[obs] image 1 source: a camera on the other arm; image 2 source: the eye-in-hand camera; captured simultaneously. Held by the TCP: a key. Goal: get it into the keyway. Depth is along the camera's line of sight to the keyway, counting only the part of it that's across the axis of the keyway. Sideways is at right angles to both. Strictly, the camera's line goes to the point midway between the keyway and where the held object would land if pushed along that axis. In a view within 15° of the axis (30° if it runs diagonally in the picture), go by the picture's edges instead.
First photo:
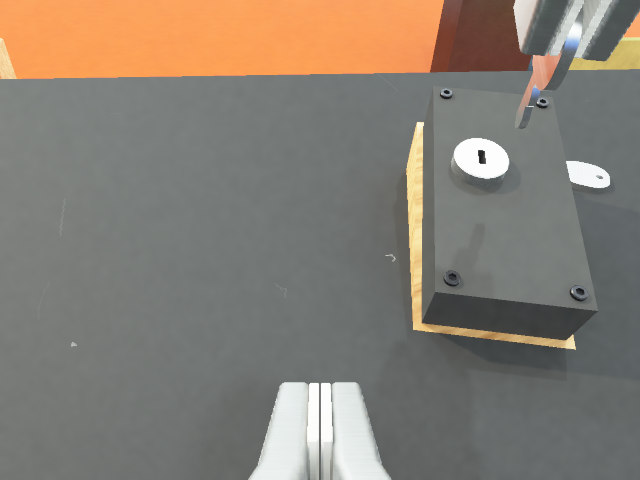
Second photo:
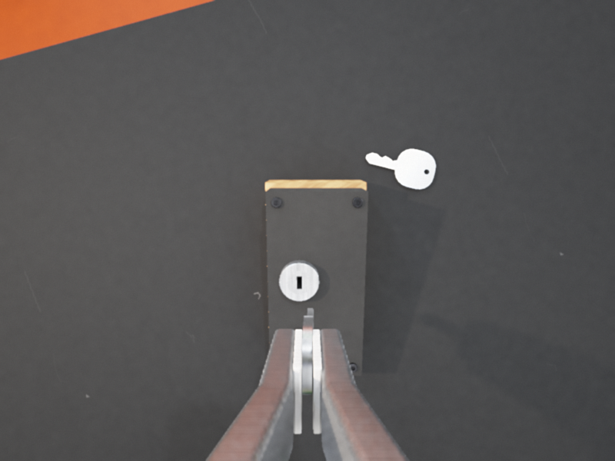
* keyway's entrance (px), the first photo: x=481, y=157
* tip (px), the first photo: x=518, y=126
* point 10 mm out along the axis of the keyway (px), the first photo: x=489, y=137
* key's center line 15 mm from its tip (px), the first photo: x=533, y=91
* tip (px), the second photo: x=310, y=312
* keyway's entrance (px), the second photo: x=299, y=282
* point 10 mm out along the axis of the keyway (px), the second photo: x=298, y=289
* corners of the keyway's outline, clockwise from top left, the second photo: x=296, y=276, x=301, y=276, x=301, y=289, x=296, y=289
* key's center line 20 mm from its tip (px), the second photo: x=309, y=334
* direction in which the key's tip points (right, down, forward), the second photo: [0.04, -0.23, 0.97]
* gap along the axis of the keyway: 22.0 mm
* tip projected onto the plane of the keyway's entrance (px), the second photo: x=310, y=293
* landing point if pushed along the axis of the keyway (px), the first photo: x=498, y=170
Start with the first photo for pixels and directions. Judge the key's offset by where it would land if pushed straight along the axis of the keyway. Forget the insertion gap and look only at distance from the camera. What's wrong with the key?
Too close to the camera.
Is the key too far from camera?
No
